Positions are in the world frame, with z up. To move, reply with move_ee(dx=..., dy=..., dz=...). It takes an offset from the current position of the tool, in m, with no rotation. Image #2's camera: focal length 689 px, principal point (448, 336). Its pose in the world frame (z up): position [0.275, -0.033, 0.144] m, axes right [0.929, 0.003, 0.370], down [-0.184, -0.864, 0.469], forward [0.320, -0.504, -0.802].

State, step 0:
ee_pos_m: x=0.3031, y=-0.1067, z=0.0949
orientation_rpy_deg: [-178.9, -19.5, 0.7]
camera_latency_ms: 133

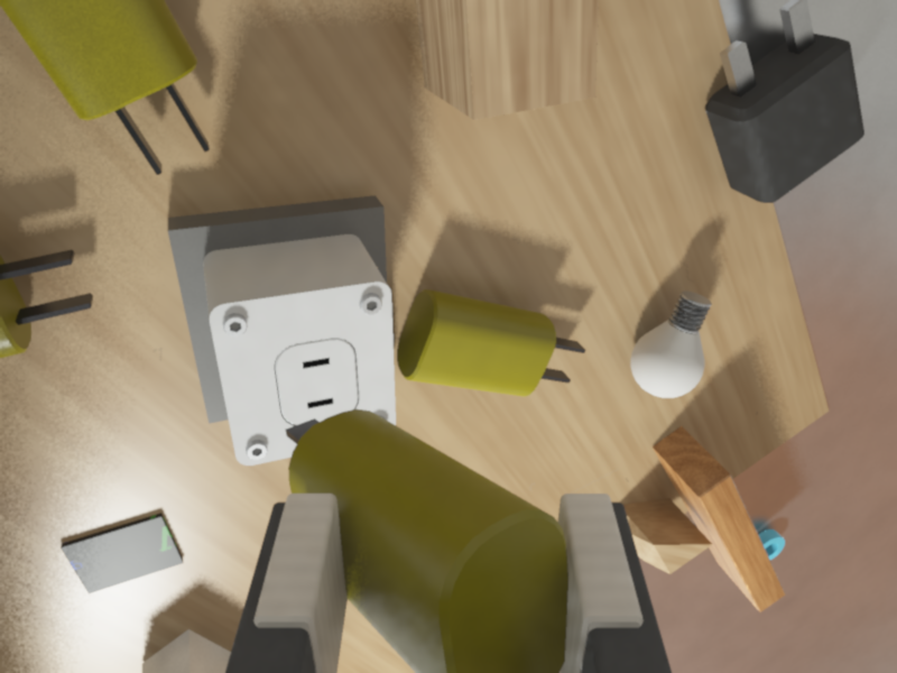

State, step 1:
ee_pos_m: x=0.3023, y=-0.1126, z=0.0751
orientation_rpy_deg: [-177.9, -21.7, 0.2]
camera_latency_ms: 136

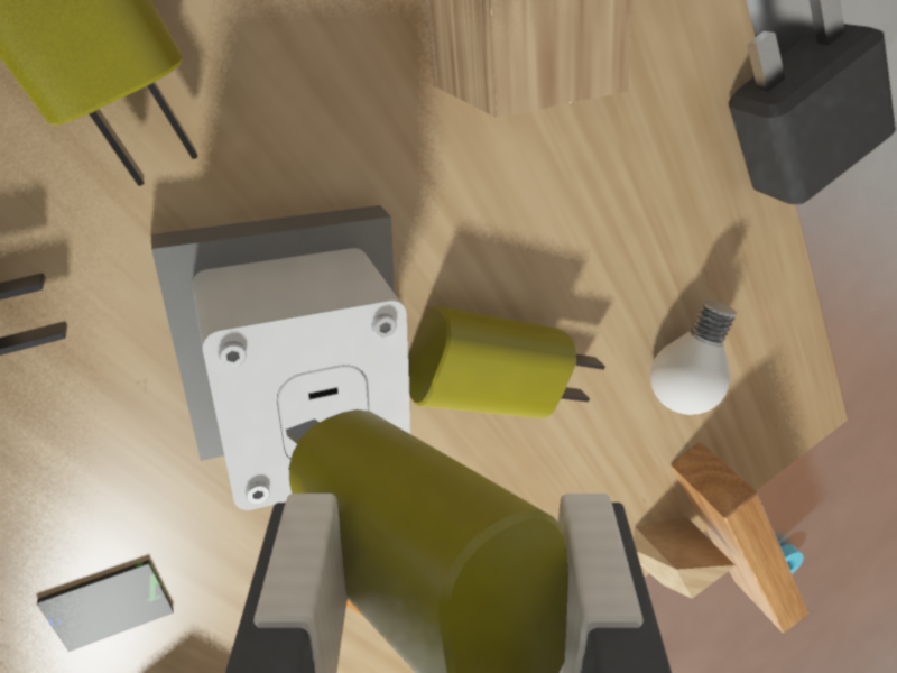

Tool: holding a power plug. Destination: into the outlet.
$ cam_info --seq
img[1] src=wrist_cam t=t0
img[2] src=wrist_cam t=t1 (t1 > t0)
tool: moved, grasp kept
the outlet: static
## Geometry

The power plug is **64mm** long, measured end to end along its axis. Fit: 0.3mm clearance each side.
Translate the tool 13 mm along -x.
move_ee(dx=-0.0130, dy=0.0000, dz=0.0000)

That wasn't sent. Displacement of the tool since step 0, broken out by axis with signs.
x=-0.0008, y=-0.0059, z=-0.0198

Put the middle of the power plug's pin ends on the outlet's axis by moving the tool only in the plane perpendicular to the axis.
move_ee(dx=0.0081, dy=-0.0066, dz=0.0000)
